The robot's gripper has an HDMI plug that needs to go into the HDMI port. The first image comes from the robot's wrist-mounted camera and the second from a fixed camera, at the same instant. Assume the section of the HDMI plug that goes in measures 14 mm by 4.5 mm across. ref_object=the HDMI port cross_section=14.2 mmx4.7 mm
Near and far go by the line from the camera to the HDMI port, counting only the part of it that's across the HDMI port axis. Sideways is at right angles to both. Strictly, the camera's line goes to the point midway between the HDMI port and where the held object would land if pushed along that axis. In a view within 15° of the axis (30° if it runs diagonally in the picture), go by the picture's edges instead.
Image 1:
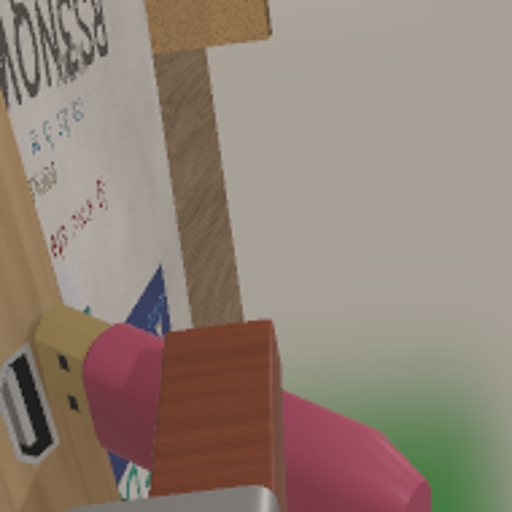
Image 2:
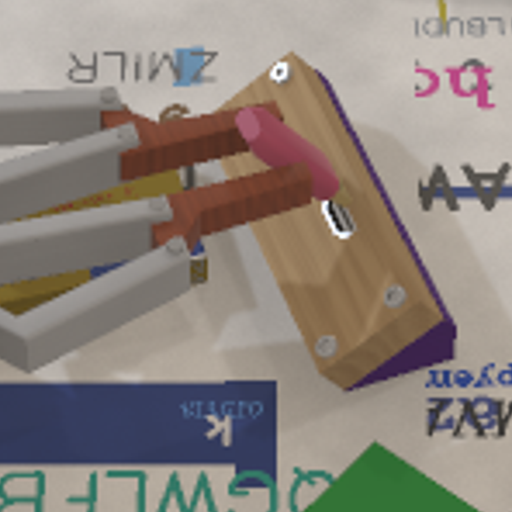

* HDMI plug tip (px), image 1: [54, 358]
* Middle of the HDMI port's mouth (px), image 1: [25, 410]
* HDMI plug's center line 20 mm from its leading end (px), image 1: [189, 420]
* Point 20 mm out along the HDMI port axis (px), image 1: [153, 466]
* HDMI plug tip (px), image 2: [336, 188]
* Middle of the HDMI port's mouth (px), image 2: [338, 215]
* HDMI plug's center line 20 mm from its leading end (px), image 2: [301, 162]
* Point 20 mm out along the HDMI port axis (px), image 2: [301, 187]
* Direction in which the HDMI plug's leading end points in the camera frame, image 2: [0.52, 0.25, 0.81]
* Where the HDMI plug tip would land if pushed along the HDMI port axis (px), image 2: [342, 192]
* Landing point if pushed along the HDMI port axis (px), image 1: [37, 351]

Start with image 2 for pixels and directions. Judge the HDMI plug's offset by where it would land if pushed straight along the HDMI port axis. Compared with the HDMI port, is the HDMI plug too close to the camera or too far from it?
Too far

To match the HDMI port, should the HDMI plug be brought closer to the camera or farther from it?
Closer

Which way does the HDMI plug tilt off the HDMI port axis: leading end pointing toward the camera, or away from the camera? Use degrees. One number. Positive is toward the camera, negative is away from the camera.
-4

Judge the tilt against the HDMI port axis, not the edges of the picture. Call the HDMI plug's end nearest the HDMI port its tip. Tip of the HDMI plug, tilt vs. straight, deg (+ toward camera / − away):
-4°

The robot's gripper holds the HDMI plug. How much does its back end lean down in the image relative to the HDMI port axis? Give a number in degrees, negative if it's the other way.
1
